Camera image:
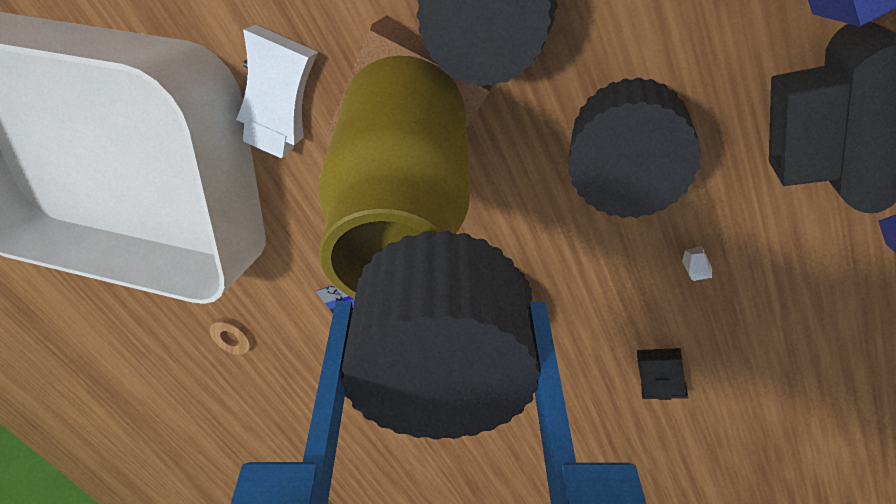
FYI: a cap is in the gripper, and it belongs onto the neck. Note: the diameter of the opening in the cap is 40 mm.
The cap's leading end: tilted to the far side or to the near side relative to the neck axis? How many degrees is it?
4.0° to the far side

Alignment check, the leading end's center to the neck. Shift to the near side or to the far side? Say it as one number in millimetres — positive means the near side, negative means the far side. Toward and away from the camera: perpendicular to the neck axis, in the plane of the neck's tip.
0
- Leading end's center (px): (440, 297)
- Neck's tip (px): (387, 264)
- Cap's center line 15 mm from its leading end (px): (440, 339)
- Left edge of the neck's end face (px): (321, 260)
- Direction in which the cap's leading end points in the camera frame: [-0.01, -0.63, 0.78]
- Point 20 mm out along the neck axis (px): (380, 318)
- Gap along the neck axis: 12 mm
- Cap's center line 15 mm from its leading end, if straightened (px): (440, 342)
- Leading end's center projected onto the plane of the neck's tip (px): (440, 267)
